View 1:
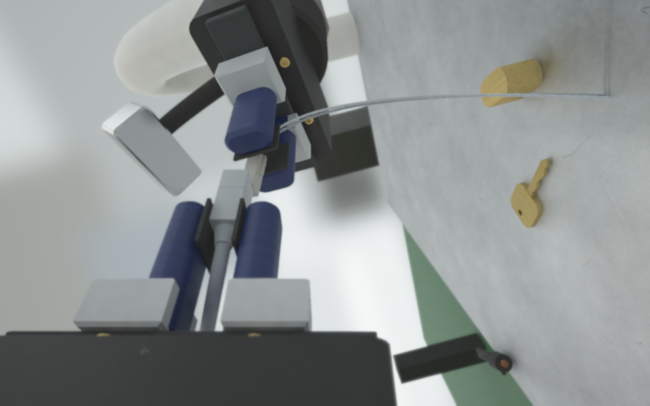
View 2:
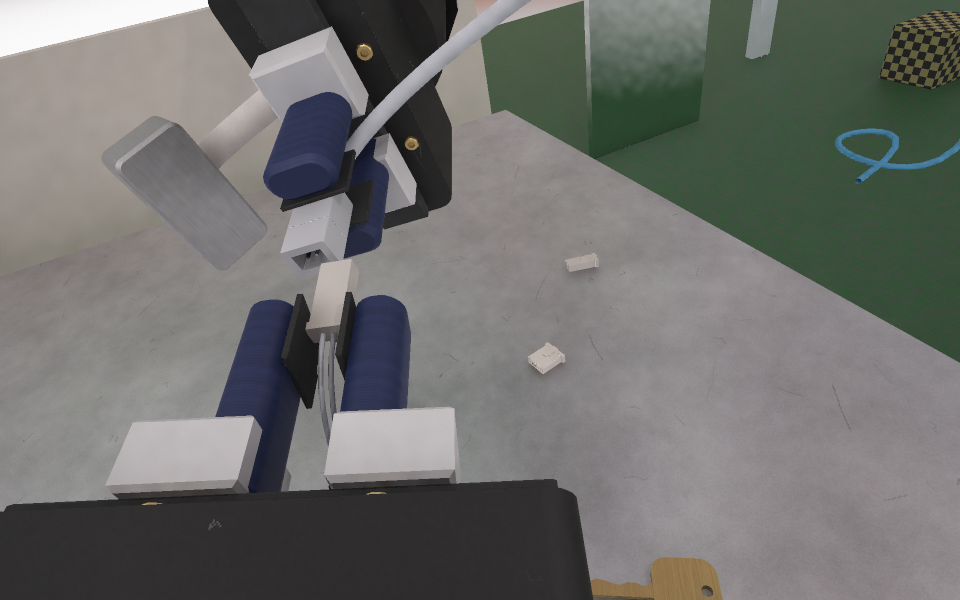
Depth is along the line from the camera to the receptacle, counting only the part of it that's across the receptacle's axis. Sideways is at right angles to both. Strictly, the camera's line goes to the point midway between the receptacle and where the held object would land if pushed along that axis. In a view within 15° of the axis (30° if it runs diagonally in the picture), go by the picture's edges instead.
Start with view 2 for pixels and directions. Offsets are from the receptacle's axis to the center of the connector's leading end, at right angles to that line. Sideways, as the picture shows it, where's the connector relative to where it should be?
Too far right

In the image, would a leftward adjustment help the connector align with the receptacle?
Yes

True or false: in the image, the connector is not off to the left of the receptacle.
True

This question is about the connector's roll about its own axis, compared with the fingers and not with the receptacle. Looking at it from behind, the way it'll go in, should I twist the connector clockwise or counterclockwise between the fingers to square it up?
clockwise

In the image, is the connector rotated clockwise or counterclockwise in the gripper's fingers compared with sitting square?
counterclockwise

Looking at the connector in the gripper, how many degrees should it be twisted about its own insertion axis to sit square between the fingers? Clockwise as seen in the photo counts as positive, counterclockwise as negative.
9.8°

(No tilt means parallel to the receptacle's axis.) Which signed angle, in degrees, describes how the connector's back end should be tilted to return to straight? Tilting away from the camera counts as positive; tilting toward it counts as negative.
-2.1°

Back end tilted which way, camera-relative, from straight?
Away from the camera.

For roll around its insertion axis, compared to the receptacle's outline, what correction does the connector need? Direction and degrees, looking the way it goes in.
Counterclockwise 8.3°

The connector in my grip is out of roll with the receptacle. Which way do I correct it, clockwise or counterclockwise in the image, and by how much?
Counterclockwise, by 8.3°.
